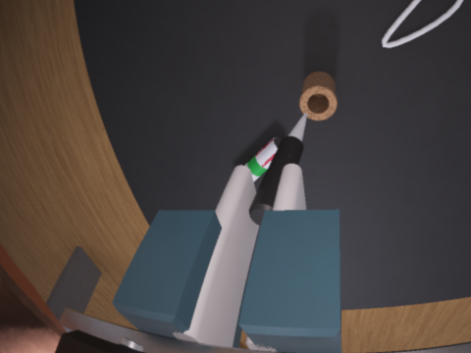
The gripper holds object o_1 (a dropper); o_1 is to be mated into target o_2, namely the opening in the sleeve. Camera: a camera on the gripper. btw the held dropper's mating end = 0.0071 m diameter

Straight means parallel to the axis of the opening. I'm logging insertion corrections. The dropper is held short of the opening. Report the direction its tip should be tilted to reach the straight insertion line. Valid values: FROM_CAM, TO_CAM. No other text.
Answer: FROM_CAM
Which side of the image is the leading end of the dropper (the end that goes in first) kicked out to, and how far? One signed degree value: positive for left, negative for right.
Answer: -7.1°
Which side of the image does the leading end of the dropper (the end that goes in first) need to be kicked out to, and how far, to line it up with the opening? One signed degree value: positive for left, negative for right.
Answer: 7.1°
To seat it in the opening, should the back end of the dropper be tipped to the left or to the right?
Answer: right
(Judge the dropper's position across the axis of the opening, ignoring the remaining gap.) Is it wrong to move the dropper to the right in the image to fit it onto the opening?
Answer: No
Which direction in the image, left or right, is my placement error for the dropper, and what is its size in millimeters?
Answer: Left, 6.0 mm
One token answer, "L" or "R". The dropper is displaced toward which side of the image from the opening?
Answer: L
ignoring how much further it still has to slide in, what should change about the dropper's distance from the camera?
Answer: make it farther
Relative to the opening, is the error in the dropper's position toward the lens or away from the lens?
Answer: Toward the lens
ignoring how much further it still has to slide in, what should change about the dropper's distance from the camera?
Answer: make it farther
